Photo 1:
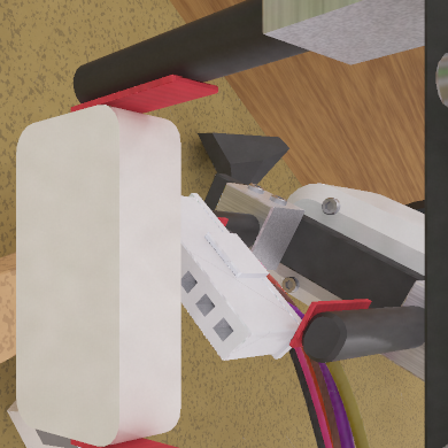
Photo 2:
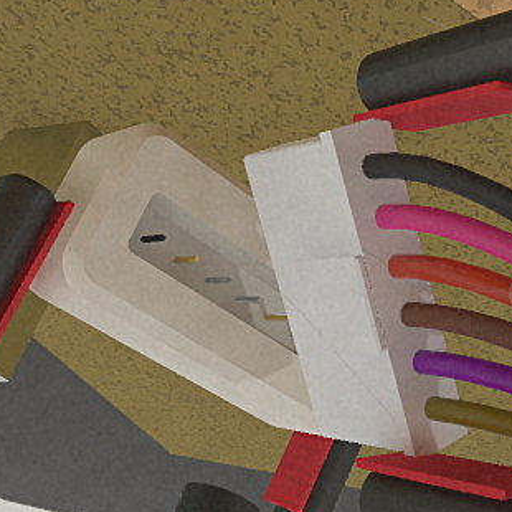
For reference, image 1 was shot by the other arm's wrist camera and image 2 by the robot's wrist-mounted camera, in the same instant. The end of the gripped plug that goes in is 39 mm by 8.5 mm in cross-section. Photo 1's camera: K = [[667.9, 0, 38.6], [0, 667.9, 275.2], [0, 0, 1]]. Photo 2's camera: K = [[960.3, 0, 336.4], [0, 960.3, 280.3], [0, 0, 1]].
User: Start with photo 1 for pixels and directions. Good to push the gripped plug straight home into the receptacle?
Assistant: No. Twist the gripped plug 43° anticlockwise, as seen from its back end. Then push it straight in.

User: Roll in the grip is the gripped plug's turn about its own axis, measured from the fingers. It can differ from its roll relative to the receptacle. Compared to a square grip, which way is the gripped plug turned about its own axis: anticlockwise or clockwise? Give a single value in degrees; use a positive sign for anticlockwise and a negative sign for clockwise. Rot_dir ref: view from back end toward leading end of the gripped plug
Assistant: 18
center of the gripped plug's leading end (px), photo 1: (179, 270)
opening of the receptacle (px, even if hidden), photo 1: (133, 269)
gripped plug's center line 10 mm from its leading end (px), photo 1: (210, 271)
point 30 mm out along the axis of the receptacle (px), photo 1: (228, 269)
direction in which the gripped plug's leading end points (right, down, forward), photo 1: [-0.77, 0.00, -0.63]
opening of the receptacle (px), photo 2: (250, 289)
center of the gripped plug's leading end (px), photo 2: (306, 291)
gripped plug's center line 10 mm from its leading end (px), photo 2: (353, 290)
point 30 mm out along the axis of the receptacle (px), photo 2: (386, 288)
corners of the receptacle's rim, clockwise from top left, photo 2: (154, 189), (355, 324), (333, 377), (124, 248)
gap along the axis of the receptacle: 14 mm
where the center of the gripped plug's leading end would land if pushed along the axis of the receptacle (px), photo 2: (251, 291)
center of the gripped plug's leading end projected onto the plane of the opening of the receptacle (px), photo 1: (133, 270)

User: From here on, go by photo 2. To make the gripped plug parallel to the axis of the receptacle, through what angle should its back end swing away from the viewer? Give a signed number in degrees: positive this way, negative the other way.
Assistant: 0
